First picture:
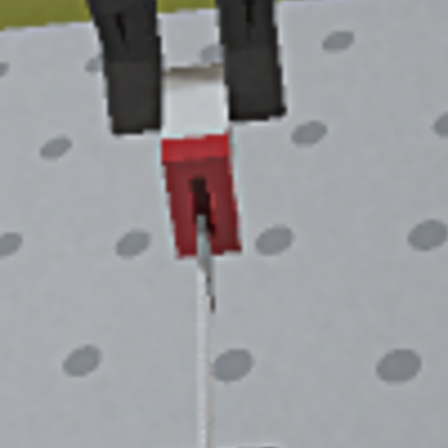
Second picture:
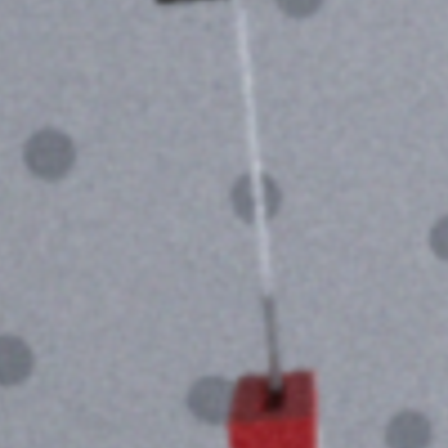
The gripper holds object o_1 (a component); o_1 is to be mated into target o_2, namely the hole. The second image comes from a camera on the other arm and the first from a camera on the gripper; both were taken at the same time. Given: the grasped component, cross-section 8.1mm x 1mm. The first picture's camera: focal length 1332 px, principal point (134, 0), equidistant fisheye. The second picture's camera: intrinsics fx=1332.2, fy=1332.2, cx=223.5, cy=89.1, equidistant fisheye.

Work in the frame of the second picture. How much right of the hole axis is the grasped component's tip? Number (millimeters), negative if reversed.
0.6
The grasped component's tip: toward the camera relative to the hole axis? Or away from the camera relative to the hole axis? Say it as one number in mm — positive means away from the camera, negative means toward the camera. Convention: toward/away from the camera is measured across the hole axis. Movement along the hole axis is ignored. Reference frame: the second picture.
4.7
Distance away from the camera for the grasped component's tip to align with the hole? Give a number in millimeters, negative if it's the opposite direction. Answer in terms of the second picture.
-4.7
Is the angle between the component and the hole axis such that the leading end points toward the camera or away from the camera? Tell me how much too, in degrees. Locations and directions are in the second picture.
toward, 1 degree
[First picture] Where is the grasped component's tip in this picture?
(205, 238)
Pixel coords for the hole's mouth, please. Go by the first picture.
(202, 208)
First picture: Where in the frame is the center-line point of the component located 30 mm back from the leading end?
(207, 408)
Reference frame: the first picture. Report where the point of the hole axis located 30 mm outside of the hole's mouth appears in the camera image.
(206, 372)
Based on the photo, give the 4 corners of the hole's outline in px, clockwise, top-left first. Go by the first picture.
(189, 179), (207, 178), (215, 236), (198, 238)
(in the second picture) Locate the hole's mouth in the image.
(273, 395)
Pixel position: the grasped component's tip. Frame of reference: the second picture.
(276, 378)
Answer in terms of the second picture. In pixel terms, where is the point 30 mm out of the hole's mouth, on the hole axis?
(239, 105)
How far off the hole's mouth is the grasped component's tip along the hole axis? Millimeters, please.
0.2 mm
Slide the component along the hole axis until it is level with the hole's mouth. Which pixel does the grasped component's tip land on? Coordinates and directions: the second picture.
(276, 380)
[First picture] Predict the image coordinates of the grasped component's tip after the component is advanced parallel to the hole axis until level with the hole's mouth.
(205, 237)
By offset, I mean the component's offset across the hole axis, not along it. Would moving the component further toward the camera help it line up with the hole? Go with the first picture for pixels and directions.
Yes
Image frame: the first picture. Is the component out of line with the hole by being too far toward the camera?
No
